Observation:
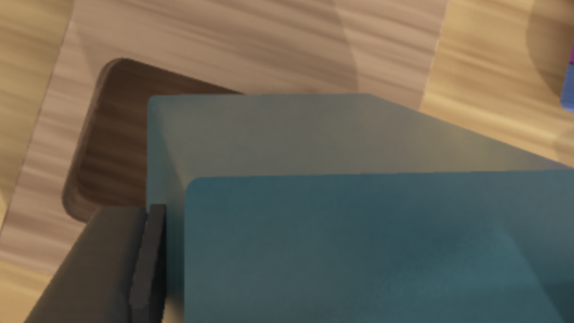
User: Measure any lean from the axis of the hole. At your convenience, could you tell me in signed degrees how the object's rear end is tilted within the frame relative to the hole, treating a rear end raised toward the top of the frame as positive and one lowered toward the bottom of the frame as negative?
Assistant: -4°

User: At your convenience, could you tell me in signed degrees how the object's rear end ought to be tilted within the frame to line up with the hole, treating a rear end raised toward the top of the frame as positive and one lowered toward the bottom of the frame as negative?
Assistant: +4°

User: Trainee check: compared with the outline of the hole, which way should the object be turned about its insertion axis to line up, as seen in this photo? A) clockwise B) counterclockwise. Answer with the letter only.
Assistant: A

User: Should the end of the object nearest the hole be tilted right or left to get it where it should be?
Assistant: right

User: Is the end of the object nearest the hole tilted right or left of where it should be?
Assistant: left

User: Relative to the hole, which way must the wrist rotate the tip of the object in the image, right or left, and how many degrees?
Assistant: Right, 4 degrees

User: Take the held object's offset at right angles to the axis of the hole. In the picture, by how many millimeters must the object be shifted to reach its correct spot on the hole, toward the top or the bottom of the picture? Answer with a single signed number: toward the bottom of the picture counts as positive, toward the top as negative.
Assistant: +1 mm

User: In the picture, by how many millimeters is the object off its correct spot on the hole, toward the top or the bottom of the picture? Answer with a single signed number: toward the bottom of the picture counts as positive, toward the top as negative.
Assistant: -1 mm

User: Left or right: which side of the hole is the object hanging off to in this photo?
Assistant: right

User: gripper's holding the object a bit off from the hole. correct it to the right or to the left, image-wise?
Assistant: to the left
